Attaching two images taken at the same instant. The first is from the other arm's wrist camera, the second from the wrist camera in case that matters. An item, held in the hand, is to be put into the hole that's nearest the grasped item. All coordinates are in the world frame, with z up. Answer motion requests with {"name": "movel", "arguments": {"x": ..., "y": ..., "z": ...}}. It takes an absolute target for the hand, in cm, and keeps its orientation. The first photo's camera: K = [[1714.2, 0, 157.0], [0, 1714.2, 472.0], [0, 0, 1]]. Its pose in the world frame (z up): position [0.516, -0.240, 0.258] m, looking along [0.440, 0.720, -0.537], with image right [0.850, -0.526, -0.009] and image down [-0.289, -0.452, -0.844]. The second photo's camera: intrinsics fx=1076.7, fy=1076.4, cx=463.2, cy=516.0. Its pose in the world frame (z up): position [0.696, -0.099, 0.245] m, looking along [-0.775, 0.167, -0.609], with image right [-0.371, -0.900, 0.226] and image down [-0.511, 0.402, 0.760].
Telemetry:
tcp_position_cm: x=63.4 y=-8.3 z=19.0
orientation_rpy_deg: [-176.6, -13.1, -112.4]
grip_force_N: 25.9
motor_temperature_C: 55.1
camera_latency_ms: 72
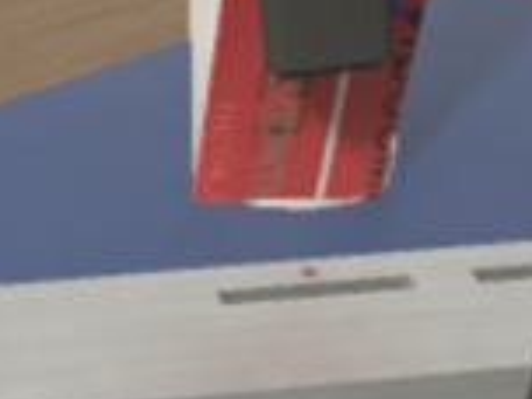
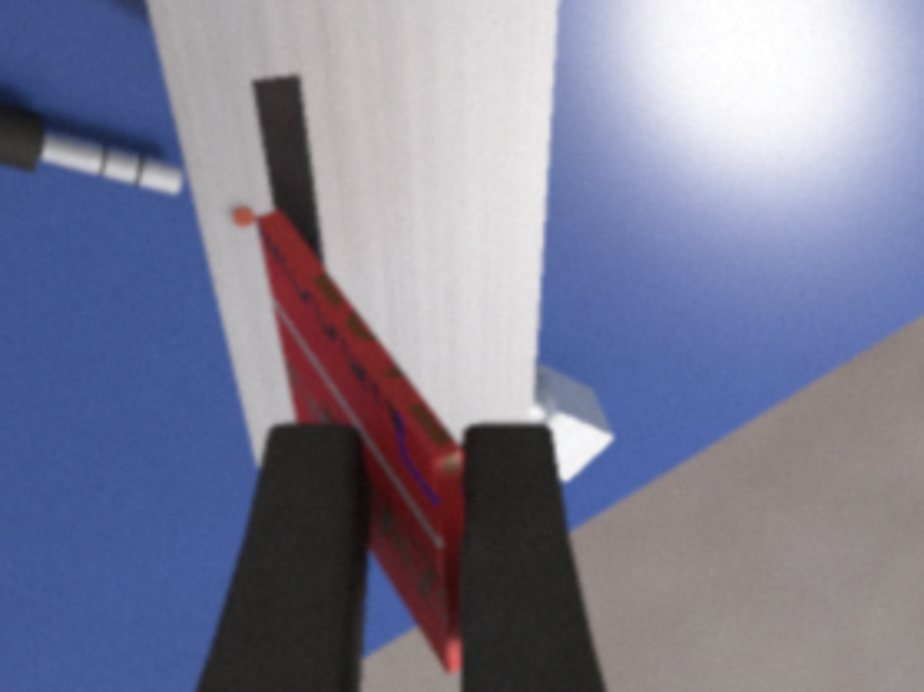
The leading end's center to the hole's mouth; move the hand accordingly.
{"name": "movel", "arguments": {"x": 63.7, "y": -8.7, "z": 17.8}}
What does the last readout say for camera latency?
72 ms
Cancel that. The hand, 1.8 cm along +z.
{"name": "movel", "arguments": {"x": 63.4, "y": -8.3, "z": 20.8}}
